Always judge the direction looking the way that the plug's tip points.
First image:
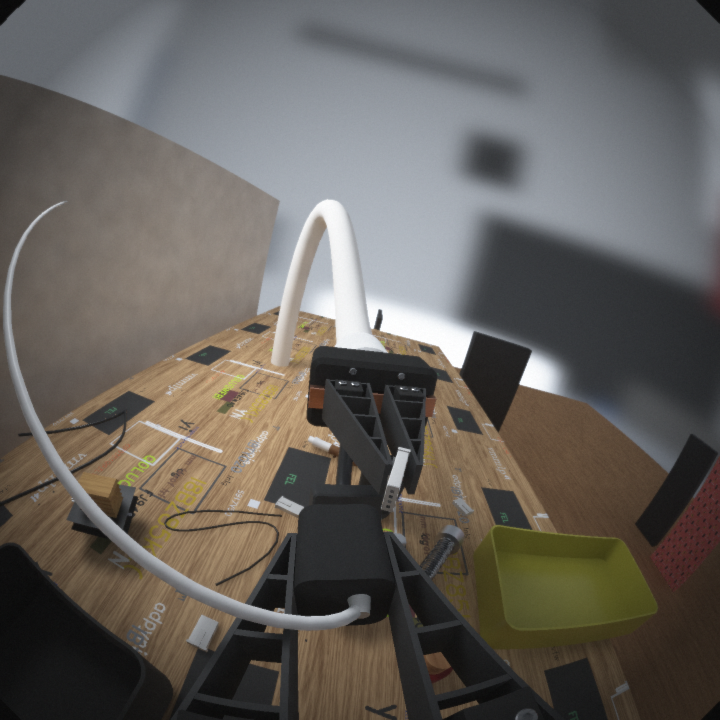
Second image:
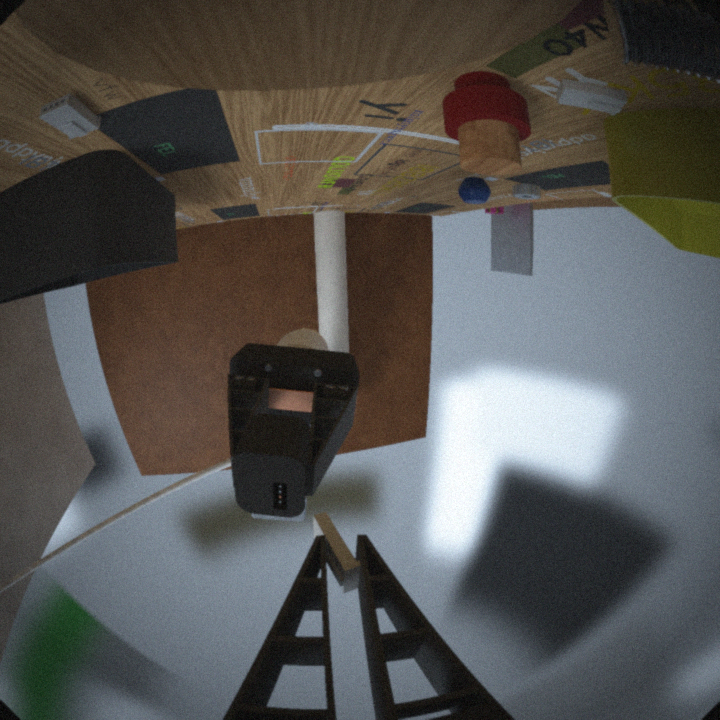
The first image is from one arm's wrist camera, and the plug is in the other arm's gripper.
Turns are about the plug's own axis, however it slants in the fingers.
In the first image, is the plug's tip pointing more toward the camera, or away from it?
toward
